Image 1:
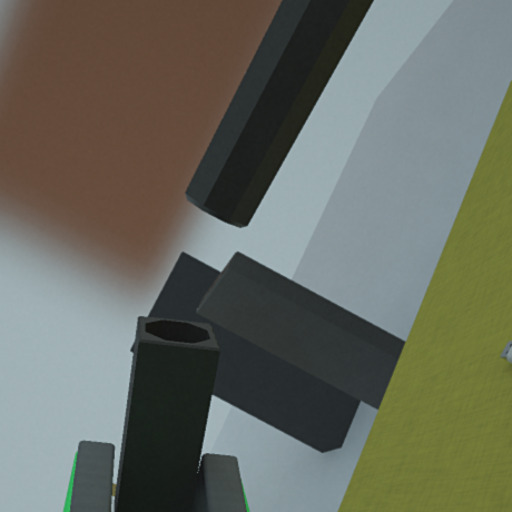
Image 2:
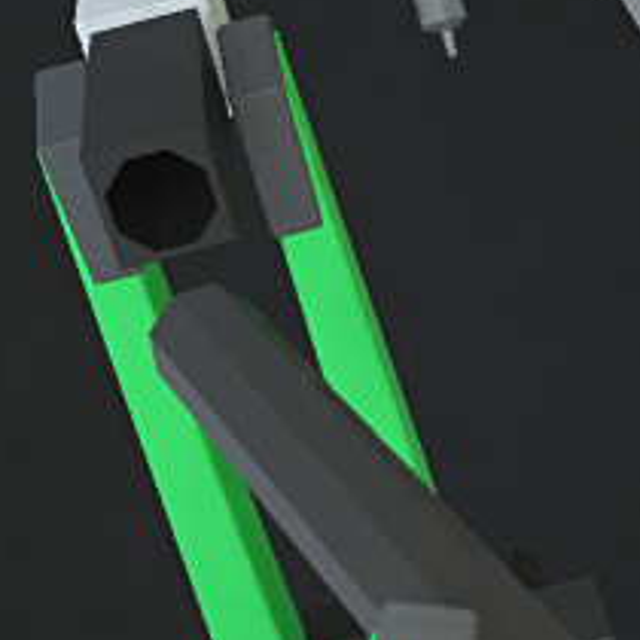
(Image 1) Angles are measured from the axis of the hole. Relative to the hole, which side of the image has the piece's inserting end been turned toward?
Left

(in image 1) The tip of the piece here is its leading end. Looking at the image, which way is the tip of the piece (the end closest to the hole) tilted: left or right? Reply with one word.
left

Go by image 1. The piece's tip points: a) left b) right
a

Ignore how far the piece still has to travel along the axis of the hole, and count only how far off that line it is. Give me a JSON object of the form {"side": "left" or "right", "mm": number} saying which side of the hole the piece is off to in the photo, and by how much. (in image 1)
{"side": "right", "mm": 3.0}

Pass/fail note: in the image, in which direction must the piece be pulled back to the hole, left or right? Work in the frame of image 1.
Left

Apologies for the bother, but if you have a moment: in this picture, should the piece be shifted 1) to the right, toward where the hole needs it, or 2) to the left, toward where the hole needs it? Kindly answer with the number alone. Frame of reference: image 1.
2

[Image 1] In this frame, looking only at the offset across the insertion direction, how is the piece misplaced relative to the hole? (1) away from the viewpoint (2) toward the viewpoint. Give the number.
2
